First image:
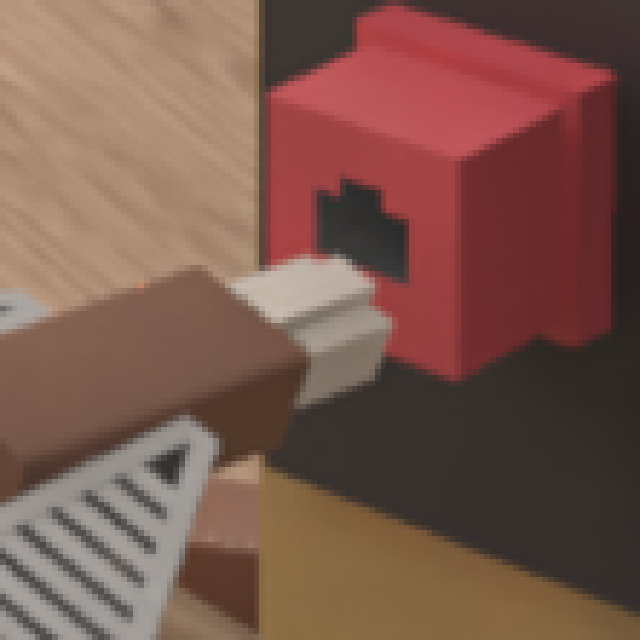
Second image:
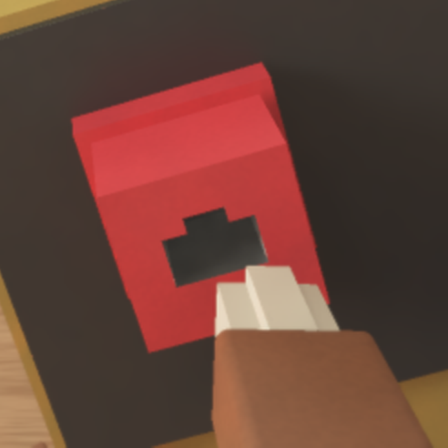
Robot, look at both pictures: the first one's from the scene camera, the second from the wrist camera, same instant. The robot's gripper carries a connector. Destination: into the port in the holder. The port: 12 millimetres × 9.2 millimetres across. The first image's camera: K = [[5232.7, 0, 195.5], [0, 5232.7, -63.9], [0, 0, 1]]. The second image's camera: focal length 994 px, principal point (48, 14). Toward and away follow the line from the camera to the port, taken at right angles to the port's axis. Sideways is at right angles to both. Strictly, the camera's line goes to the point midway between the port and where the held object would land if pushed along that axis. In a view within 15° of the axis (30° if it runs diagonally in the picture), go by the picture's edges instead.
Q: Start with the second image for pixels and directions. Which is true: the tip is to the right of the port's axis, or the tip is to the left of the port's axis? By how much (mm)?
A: Right, 3.6 mm

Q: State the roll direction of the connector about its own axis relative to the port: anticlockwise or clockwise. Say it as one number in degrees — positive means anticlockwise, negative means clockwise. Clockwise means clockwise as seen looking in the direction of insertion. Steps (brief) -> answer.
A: Across its tip, its midline runs from (216, 307) to (314, 309)
Matched to the port, that would run from (218, 321) to (313, 295)
So it's rolled about 18° clockwise
Answer: -18

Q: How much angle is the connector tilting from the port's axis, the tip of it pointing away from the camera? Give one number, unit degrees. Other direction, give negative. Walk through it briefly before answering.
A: Tip at (265, 308)
20 mm back along its center line: (301, 406)
If it were straight, that would be at (307, 424)
The difference has a component of 18.1 px nearer to the camera
At about 8.4 px/mm, that's 18.1 / 8.4 = 2.2 mm
Its rear end leans asin(2.2 / 20) = 6° that way, so its tip points further from the camera
Answer: 6

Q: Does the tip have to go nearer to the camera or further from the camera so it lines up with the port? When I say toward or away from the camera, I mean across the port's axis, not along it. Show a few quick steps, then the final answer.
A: The second image: tip at (265, 308), port at (215, 251)
The first image: tip at (341, 316), port at (361, 236)
Let g be the gap along the axis, d the offset away from the second image's camera, and s the offset to the right in the second image
s ≈ 3.6 mm
In the second image it looks 7.8 mm out along the axis: 0.53 g + 0.85 d - 0.02 s = 7.8
In the first image it looks 5.9 mm across the axis (down is positive): 0.82 d + 0.57 s = 5.9
Solving: g = 7.3 mm, d = 4.7 mm
Answer: Nearer
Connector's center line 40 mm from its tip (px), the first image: (57, 422)
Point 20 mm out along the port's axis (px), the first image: (225, 306)
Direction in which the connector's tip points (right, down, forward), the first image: [0.66, -0.19, 0.73]
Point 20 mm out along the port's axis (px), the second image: (245, 350)
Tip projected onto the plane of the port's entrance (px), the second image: (253, 274)
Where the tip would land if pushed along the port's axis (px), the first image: (391, 290)

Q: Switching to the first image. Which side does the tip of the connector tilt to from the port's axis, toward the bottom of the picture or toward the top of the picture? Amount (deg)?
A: Down, 5 degrees
